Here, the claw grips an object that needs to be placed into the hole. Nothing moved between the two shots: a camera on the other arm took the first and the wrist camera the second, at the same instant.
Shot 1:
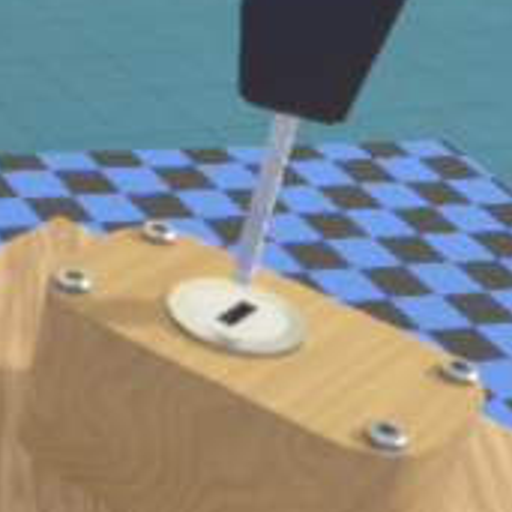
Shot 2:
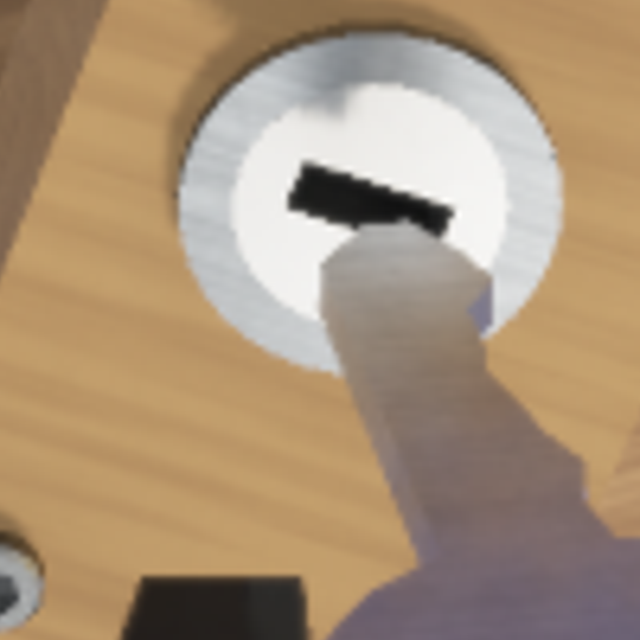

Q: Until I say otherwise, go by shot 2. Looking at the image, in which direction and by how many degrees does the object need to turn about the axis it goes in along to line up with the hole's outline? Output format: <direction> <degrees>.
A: clockwise 18

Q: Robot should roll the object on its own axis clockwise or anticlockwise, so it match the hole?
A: clockwise

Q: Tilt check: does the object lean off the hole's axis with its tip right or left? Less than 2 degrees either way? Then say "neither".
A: Left

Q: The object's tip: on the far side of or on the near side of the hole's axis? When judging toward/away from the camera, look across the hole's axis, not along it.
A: Near side

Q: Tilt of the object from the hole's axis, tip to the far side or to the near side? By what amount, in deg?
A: 2 degrees to the near side
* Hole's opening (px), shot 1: (237, 313)
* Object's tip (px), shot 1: (240, 282)
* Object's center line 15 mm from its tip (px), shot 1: (269, 181)
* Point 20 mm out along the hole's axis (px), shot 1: (271, 187)
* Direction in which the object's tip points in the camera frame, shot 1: [-0.19, 0.92, 0.33]
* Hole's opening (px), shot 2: (370, 207)
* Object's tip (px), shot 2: (383, 247)
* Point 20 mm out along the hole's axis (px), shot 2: (406, 453)
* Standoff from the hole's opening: 5 mm
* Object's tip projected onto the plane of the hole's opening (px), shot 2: (375, 195)
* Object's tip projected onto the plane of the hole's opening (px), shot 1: (232, 311)
